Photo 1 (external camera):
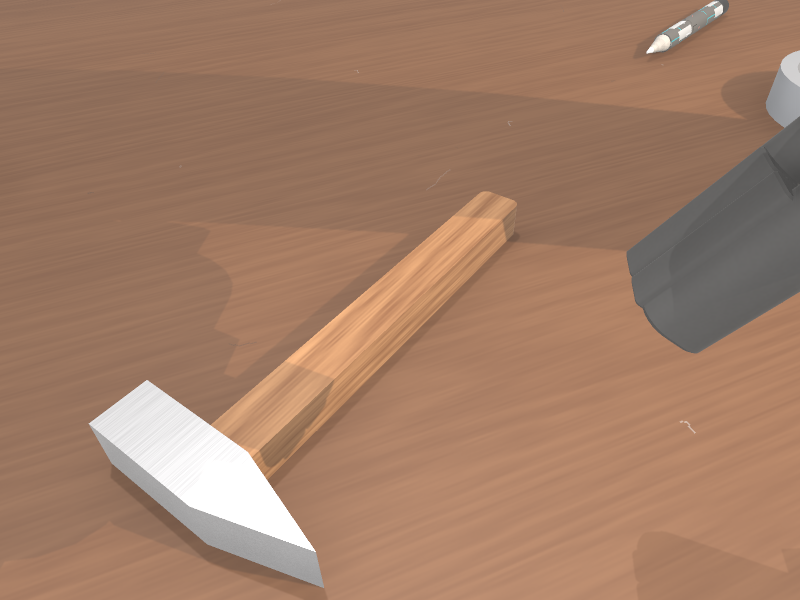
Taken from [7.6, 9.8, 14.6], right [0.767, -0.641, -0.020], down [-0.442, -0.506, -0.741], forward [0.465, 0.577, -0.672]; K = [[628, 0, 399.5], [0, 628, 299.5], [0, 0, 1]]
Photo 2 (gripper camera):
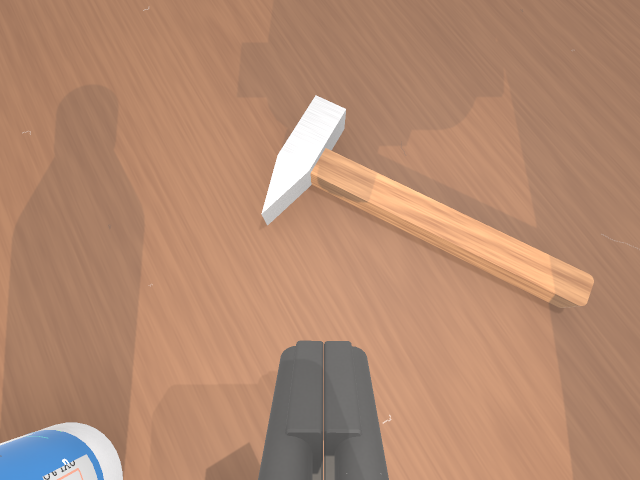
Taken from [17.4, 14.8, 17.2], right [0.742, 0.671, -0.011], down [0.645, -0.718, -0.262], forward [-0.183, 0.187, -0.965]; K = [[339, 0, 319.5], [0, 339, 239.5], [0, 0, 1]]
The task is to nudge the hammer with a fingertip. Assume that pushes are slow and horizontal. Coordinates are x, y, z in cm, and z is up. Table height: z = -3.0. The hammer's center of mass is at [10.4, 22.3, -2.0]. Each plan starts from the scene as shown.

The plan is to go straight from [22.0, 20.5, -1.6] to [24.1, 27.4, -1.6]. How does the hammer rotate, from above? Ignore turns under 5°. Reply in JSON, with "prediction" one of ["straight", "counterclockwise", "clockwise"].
{"prediction": "counterclockwise"}

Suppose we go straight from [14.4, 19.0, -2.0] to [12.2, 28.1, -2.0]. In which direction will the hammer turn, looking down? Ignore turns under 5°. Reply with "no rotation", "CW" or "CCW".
CCW

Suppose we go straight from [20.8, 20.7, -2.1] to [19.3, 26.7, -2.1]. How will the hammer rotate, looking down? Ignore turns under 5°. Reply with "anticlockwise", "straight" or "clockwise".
anticlockwise

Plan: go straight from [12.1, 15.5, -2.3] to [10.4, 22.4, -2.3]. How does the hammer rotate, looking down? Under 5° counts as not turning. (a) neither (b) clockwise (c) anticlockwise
a

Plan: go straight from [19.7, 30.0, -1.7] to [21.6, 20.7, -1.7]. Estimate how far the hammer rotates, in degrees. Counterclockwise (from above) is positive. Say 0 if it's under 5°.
-30

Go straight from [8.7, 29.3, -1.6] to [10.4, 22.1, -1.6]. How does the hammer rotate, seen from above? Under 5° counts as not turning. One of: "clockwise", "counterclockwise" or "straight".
straight

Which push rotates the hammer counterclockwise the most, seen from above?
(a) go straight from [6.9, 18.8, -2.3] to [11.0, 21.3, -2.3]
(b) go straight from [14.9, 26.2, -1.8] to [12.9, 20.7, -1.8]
(a)
